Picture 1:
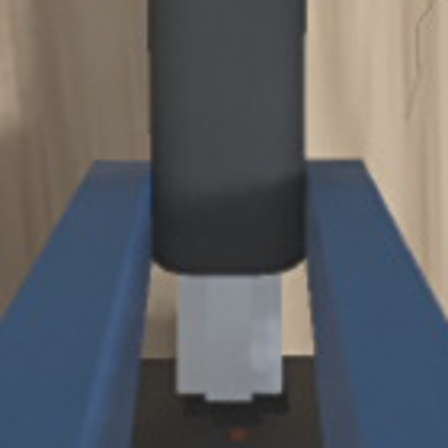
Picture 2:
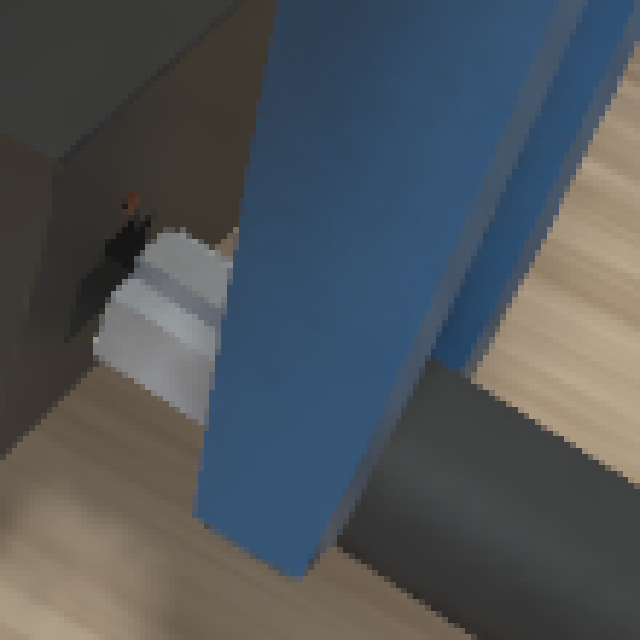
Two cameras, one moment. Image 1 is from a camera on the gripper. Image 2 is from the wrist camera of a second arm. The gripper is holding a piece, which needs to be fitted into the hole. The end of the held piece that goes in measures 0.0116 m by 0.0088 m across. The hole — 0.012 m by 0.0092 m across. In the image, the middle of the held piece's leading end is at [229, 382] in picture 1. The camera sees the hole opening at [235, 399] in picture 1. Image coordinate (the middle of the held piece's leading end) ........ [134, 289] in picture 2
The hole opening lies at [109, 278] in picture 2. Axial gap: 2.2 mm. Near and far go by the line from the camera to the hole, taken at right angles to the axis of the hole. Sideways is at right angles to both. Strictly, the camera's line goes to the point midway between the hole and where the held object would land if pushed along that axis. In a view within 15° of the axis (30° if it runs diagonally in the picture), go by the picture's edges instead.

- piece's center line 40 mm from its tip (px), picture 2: [549, 556]
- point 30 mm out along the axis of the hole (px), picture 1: [234, 152]
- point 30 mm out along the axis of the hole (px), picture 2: [420, 460]
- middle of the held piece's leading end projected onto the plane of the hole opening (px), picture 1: [229, 399]
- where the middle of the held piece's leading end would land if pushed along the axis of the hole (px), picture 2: [112, 276]
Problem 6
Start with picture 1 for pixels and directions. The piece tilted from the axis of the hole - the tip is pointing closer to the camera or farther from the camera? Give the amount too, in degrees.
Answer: closer, 3°
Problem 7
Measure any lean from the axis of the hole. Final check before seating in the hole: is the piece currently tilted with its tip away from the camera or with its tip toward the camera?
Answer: It is tilted with its tip 3° toward the camera.
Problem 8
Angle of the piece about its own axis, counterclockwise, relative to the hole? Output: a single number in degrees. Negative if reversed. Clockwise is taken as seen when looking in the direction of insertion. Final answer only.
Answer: -2
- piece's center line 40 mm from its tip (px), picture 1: [227, 39]
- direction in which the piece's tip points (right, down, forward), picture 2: [-0.80, -0.45, 0.39]
